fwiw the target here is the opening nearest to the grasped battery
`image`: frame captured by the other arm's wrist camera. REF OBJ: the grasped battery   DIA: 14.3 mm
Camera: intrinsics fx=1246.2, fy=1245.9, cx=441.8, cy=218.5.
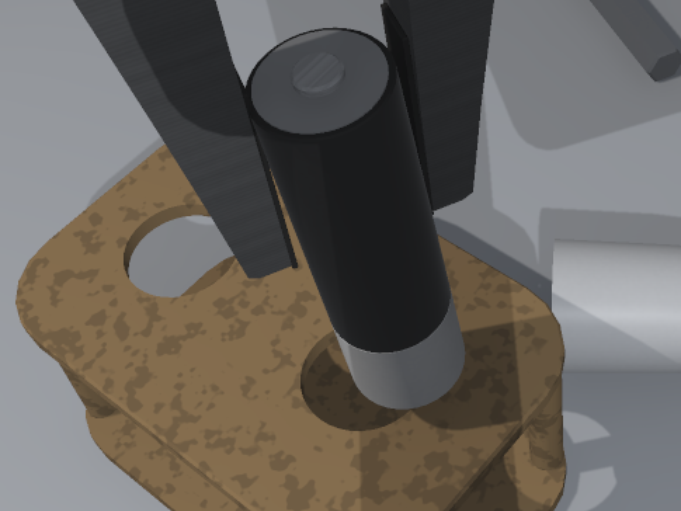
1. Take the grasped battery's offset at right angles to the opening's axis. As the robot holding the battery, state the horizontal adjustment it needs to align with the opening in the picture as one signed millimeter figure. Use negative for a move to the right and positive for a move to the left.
+6 mm

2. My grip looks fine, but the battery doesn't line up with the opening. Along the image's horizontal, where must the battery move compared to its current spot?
To the left of it.

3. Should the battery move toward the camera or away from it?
away

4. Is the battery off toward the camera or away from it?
toward

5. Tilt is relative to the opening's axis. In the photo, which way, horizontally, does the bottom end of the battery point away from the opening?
Right

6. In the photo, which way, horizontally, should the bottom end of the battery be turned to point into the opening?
Left

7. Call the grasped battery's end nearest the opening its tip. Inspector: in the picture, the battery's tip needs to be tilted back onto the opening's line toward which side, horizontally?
Left
